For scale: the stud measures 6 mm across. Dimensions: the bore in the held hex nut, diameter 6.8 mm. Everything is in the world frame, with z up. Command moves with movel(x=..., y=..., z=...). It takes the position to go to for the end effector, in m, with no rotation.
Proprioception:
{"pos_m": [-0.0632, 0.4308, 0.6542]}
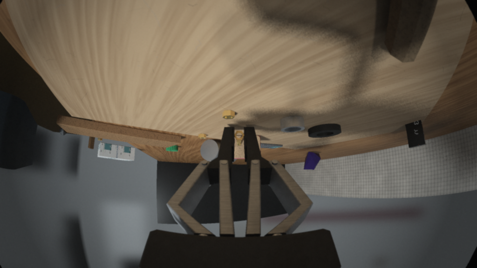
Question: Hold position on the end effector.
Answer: movel(x=-0.0632, y=0.4308, z=0.6542)
